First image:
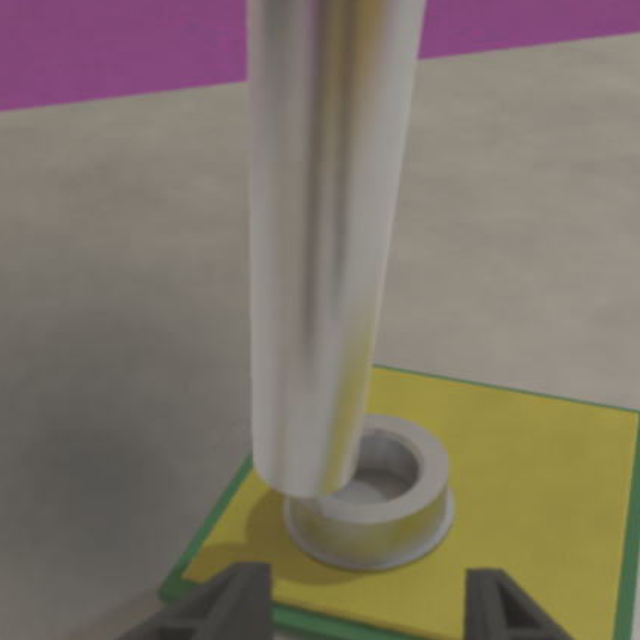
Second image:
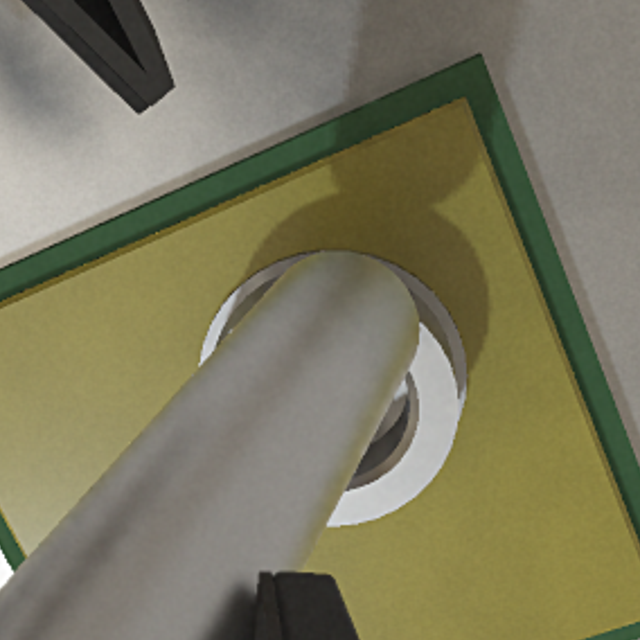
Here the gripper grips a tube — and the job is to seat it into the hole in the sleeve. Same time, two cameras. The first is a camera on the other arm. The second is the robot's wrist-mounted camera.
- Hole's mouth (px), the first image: (367, 464)
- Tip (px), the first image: (305, 456)
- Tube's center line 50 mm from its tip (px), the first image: (318, 271)
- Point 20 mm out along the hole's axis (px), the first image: (364, 400)
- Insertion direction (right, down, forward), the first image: [-0.01, 0.71, 0.70]
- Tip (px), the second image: (340, 328)
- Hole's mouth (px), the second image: (328, 410)
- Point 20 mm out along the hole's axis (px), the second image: (324, 458)
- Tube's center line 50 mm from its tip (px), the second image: (253, 452)
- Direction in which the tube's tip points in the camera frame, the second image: [0.33, -0.40, 0.86]
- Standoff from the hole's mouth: 13.7 mm
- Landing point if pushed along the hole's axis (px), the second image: (342, 301)
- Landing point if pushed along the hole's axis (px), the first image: (310, 499)

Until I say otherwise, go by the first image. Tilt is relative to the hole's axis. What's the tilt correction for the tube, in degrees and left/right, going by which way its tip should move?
7° right

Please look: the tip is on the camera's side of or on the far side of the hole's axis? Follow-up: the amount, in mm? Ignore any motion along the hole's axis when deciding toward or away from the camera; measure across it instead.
Camera's side, 11.3 mm

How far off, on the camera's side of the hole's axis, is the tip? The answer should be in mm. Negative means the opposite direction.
+11.3

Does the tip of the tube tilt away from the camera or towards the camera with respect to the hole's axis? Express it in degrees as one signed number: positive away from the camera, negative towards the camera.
+8

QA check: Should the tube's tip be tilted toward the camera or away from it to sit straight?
The tip should be tilted 8° toward the camera.

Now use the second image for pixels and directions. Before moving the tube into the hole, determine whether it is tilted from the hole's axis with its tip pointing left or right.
Right

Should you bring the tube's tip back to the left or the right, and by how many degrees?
The left, 11°

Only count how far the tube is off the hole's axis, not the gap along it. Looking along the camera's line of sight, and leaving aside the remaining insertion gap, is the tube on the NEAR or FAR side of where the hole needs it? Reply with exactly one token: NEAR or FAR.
NEAR

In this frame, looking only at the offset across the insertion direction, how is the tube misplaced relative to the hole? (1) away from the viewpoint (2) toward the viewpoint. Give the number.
2
